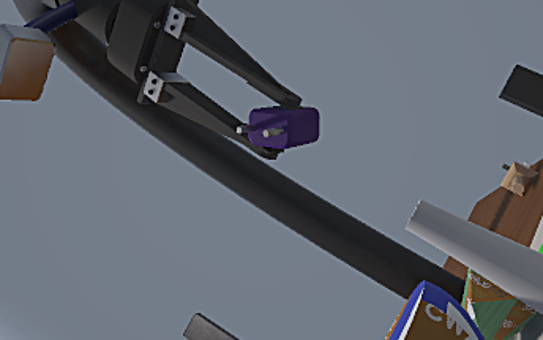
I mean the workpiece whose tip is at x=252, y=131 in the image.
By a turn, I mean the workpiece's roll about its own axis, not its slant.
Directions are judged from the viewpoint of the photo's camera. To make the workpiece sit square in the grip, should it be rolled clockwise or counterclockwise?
Clockwise
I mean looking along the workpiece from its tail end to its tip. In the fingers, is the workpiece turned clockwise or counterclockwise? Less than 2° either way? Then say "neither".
Clockwise
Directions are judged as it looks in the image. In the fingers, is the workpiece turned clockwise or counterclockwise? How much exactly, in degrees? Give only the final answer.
23.5° counterclockwise
